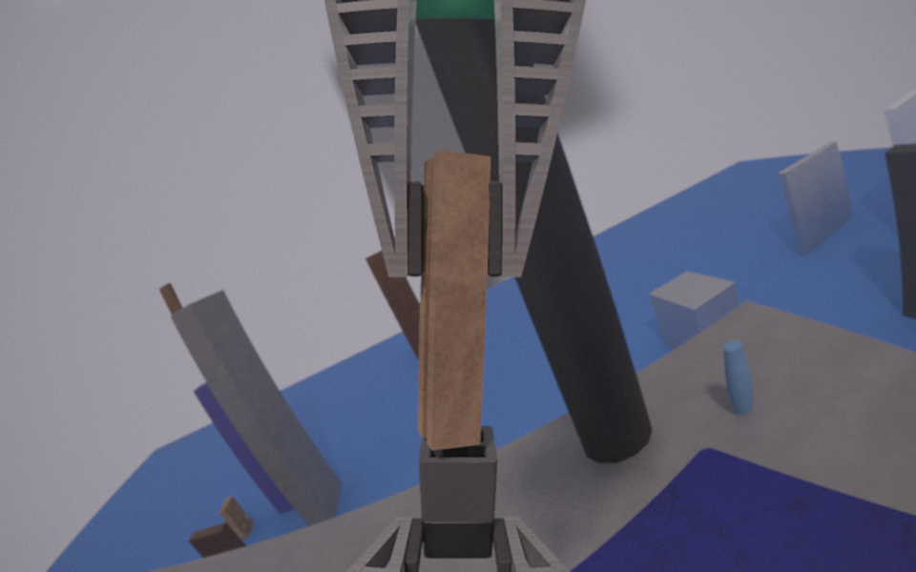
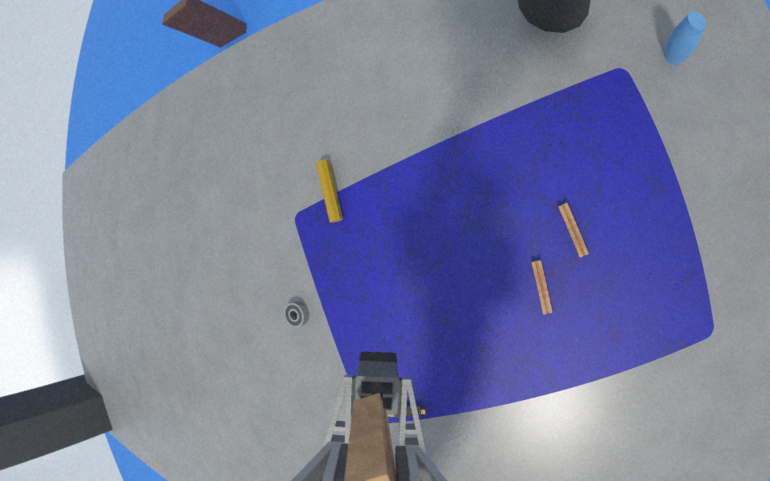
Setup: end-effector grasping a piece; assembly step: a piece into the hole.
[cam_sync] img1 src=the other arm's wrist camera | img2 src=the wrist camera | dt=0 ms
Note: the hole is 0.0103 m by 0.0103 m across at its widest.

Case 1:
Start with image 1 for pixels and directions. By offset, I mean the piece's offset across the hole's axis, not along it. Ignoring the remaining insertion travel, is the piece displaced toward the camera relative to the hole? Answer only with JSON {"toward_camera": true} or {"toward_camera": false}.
{"toward_camera": true}

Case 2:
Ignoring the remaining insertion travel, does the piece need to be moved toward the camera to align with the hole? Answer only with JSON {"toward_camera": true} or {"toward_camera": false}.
{"toward_camera": false}

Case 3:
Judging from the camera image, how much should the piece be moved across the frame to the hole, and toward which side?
1.9 mm toward the right

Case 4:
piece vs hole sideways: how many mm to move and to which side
1.9 mm, right

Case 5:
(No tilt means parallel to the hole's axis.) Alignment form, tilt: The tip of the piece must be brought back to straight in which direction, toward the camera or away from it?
The tip must be brought back 6.3° away from the camera.

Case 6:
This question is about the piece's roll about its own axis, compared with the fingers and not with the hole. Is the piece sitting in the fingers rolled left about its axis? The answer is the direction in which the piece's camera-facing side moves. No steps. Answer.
no

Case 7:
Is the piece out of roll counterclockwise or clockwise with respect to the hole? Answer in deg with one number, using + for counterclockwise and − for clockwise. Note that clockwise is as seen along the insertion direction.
20.7
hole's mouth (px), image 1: [457, 443]
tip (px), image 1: [448, 437]
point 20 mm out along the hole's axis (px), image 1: [457, 347]
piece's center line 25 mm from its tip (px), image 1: [451, 305]
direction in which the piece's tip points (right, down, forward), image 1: [-0.03, 1.00, 0.05]
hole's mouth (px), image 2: [376, 396]
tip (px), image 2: [370, 408]
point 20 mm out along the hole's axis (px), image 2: [375, 425]
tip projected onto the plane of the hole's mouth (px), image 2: [370, 404]
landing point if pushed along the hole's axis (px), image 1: [448, 451]

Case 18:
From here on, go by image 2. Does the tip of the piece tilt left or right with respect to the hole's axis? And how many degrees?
1.8 degrees left

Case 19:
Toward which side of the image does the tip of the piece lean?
Left
